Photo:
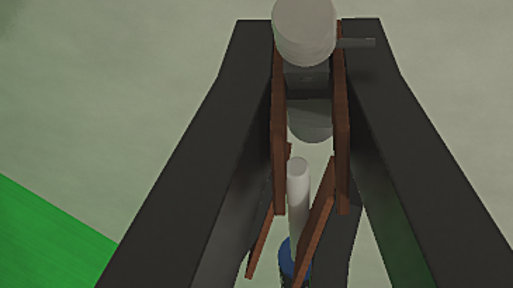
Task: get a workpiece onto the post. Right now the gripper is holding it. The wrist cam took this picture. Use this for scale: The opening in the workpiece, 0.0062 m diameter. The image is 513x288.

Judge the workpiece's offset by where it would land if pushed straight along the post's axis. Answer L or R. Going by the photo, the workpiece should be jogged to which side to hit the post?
L
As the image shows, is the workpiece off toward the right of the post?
Yes
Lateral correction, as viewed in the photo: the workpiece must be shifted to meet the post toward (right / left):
Left
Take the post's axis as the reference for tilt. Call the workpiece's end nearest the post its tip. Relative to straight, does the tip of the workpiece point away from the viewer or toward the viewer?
away
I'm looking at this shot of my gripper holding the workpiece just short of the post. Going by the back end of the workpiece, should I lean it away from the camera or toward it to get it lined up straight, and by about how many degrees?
Away from the camera, 12°
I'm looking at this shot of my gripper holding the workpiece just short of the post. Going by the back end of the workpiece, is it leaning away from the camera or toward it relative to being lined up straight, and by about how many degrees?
Toward the camera, 12°
